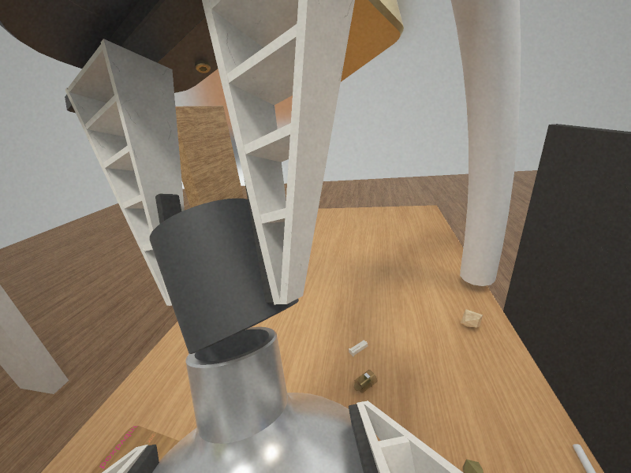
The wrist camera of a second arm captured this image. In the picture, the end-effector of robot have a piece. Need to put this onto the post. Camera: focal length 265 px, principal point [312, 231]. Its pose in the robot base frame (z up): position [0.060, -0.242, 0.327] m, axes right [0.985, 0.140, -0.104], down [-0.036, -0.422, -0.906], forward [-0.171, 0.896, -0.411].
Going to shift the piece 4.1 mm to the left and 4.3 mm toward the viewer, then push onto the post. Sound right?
Not yet. That move goes the wrong way. Tilt the piece's back end 11° to the right and 14° toward the viewer, pivoting on its leading end. Shift the piece 4.1 mm to the left and 4.3 mm away from the viewer. Then guide it straight on.
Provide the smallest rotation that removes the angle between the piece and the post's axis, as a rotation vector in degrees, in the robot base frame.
[7, 15, -6]
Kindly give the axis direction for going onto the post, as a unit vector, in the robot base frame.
[0.14, -0.41, -0.90]
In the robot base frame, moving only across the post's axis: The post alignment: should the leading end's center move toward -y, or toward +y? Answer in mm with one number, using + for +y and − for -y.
+1.3
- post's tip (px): [233, 343]
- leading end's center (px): [248, 325]
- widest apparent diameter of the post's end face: 91 px
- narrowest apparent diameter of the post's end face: 28 px
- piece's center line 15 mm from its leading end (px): [225, 268]
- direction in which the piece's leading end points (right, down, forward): [0.42, 0.89, -0.18]
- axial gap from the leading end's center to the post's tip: 4.4 mm
